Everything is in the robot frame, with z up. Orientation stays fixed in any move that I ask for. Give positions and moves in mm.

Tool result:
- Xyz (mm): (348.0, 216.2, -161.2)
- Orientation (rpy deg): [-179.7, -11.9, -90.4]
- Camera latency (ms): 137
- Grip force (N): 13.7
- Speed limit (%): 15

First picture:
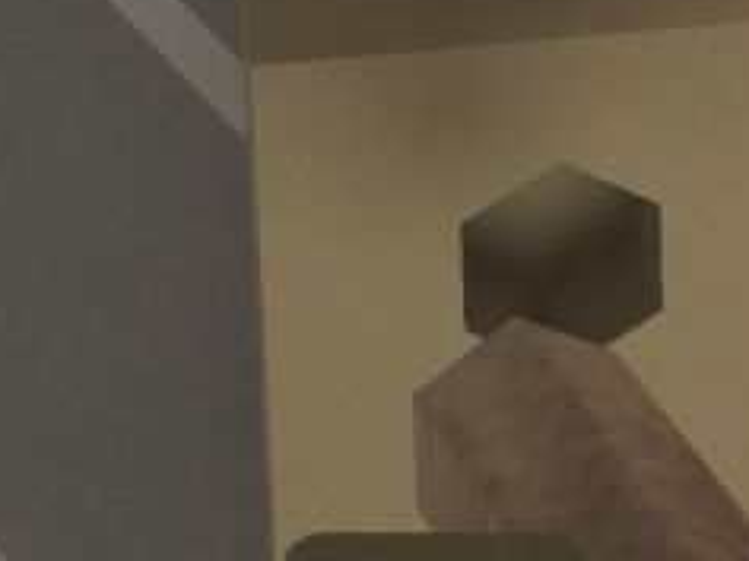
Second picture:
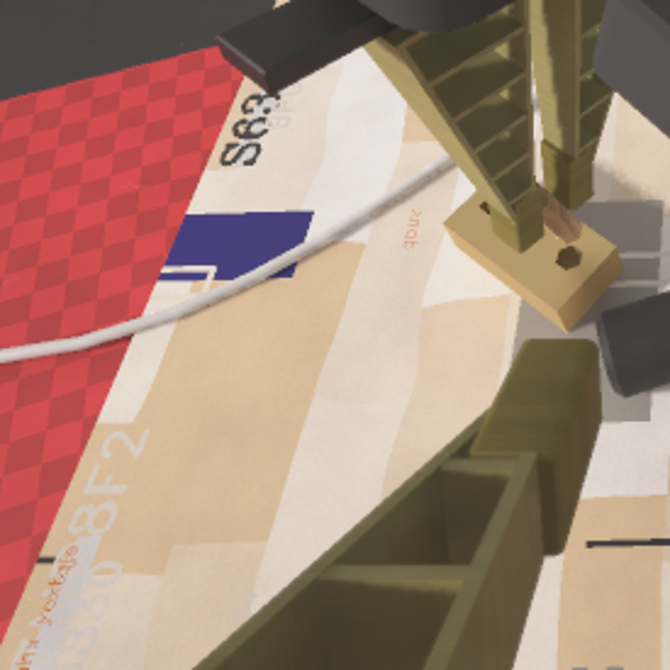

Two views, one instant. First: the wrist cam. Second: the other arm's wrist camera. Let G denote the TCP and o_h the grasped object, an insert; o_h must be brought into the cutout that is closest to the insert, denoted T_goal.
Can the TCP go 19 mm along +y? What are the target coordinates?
(348.0, 235.2, -161.2)
